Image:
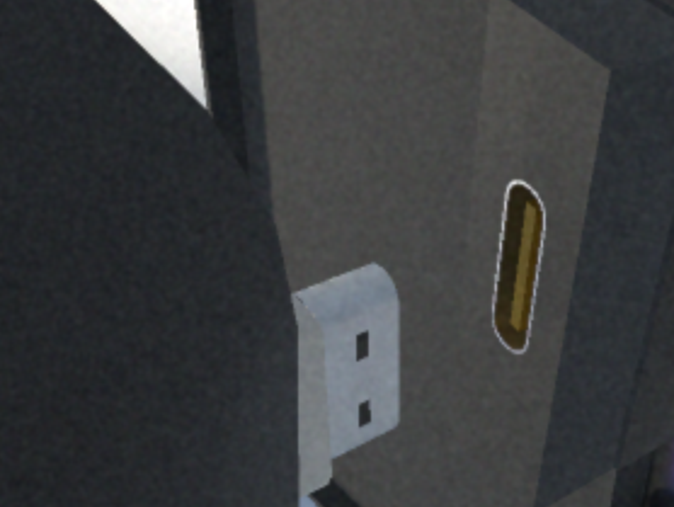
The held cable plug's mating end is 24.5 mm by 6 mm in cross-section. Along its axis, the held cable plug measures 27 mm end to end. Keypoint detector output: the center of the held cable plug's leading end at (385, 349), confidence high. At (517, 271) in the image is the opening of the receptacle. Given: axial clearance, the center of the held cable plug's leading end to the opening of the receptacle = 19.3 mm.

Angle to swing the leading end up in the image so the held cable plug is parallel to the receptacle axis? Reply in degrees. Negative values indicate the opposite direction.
-1.5

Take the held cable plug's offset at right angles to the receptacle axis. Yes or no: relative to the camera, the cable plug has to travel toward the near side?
Yes

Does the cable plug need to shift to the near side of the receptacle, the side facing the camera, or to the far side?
near

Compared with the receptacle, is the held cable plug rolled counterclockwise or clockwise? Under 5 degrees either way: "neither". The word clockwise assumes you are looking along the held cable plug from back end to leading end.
neither

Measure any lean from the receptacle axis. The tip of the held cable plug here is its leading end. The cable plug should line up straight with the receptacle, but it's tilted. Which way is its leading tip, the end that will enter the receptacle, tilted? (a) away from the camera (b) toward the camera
b

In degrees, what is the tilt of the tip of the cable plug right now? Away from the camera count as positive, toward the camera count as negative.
-1.5°

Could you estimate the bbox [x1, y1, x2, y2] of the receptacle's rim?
[494, 183, 543, 350]

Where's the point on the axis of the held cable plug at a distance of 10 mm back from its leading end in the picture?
(306, 384)

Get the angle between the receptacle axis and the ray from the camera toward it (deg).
57.0 degrees

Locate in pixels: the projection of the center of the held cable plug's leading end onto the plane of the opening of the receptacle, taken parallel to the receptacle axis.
(515, 295)

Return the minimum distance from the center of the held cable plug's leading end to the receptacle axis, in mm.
3.7 mm
